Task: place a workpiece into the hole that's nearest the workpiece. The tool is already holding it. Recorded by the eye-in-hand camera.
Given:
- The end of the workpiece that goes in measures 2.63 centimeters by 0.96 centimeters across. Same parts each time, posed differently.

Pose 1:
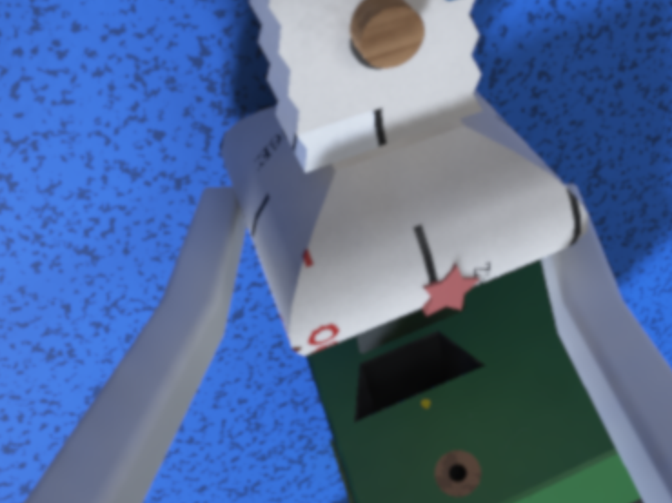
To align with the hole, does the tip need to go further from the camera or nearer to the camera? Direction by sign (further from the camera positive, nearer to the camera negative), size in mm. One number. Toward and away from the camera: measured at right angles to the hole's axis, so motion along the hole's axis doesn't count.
-5.5
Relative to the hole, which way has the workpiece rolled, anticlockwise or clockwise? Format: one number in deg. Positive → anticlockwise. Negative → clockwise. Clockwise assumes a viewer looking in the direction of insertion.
2.2

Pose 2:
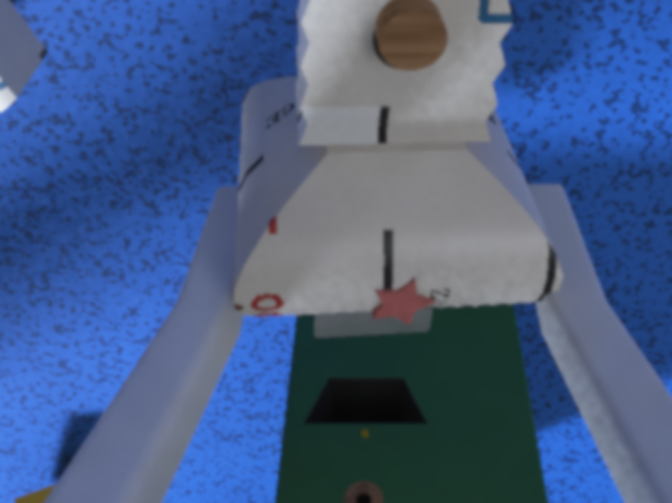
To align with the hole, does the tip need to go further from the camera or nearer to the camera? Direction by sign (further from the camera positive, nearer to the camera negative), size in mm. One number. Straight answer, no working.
7.3
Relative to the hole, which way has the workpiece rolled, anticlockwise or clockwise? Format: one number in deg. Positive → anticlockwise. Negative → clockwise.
7.2
